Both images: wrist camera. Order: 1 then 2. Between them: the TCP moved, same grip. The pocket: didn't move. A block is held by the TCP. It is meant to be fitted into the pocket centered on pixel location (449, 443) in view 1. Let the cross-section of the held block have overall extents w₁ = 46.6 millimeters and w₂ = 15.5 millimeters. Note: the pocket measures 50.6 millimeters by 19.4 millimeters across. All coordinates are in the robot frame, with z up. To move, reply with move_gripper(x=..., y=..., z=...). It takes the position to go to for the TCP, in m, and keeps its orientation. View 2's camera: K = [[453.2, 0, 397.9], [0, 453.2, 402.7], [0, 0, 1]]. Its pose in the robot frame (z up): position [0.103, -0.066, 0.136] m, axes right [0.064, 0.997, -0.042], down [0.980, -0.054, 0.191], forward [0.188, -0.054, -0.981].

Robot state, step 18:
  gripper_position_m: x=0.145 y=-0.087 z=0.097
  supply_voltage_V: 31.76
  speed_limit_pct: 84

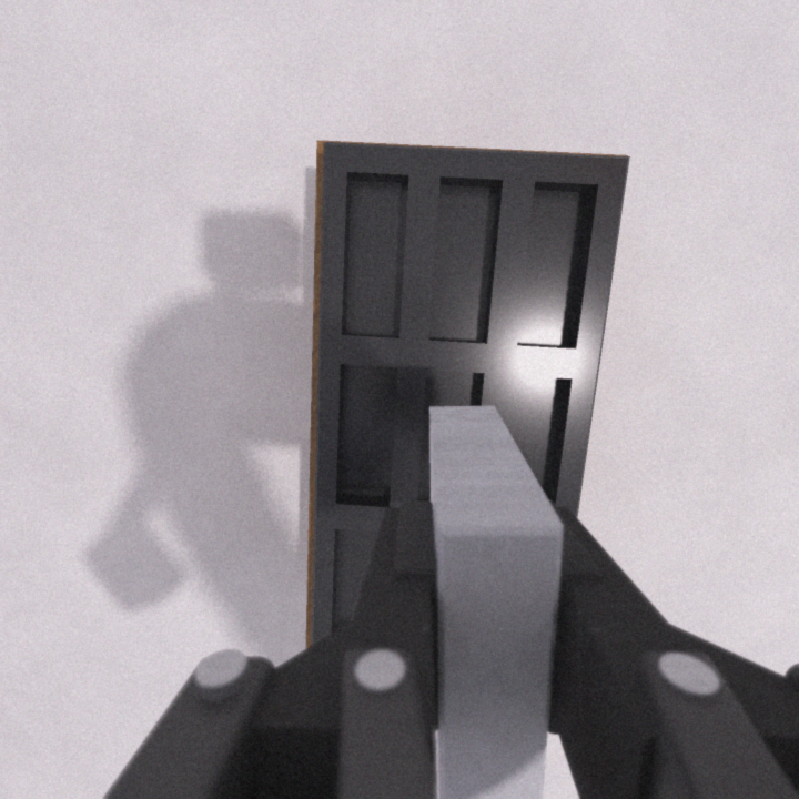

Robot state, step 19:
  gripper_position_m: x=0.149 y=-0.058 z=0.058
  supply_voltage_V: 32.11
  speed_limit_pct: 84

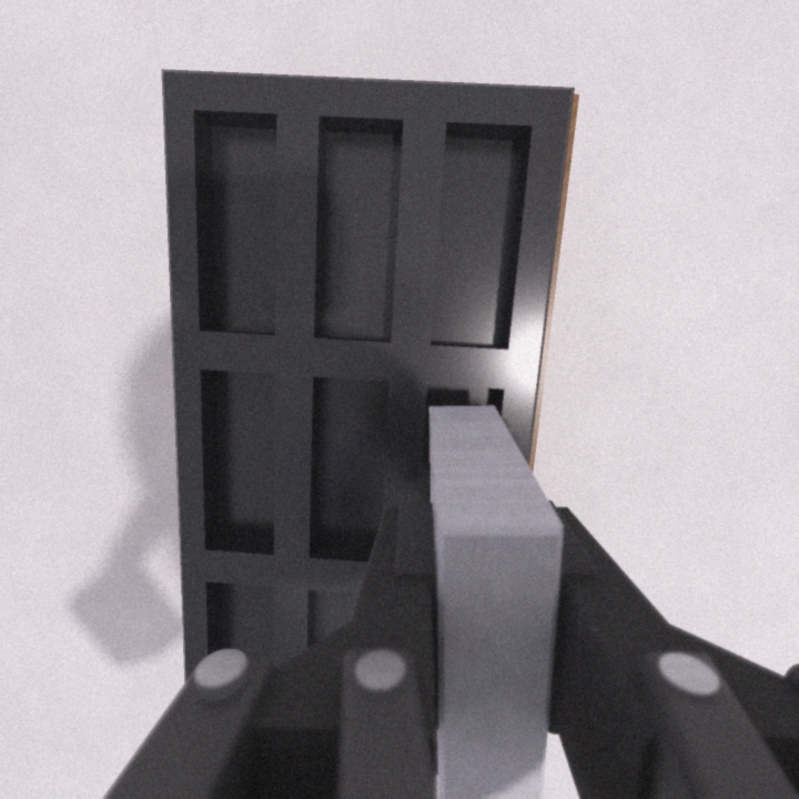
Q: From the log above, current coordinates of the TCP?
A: x=0.149 y=-0.058 z=0.058

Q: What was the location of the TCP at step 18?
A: x=0.145 y=-0.087 z=0.097

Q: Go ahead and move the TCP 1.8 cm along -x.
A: move_gripper(x=0.131, y=-0.058, z=0.058)
